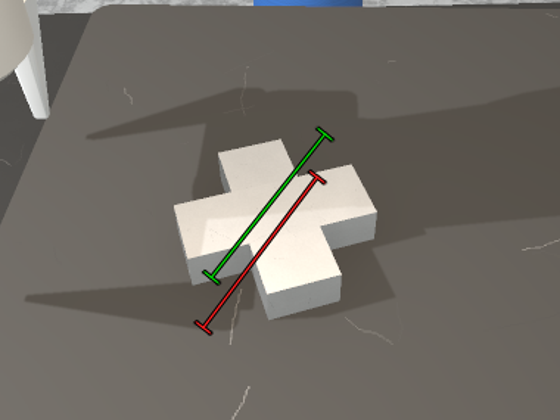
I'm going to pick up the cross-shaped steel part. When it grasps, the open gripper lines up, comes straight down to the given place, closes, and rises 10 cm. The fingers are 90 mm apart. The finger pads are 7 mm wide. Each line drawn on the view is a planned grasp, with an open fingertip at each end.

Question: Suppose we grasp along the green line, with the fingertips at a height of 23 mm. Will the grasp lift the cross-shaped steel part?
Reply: No
